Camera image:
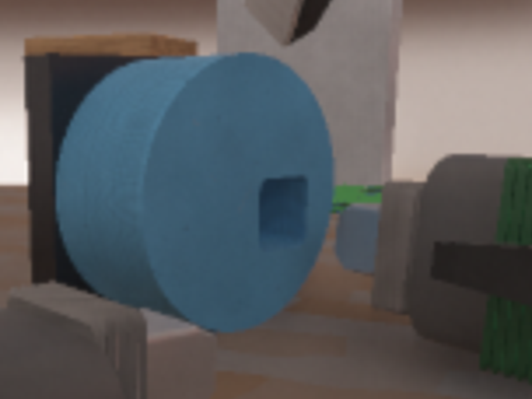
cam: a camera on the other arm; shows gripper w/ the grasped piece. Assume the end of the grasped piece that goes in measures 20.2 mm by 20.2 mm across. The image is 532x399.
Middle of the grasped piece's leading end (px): x=350, y=233
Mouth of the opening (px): x=283, y=213
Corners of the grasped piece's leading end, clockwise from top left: x=337, y=213, x=366, y=213, x=362, y=253, x=334, y=254
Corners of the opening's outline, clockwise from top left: x=260, y=179, x=308, y=175, x=305, y=245, x=258, y=253
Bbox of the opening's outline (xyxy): [258, 175, 308, 253]
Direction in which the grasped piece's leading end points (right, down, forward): [-0.51, -0.19, 0.84]
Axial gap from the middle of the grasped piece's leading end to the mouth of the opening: 1.9 cm
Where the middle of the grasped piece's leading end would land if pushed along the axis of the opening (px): x=303, y=227
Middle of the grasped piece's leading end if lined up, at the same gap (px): x=331, y=219
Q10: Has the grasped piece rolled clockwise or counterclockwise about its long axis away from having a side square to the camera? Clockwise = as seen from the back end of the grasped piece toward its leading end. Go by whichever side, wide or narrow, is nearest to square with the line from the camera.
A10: Counterclockwise
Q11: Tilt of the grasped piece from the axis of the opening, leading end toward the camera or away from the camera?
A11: Away
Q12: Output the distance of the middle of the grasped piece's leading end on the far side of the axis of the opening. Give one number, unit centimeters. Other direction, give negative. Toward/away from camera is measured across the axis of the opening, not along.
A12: 1.1
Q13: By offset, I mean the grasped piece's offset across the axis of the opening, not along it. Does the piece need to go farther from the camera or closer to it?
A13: Closer to the camera, by 11 mm.
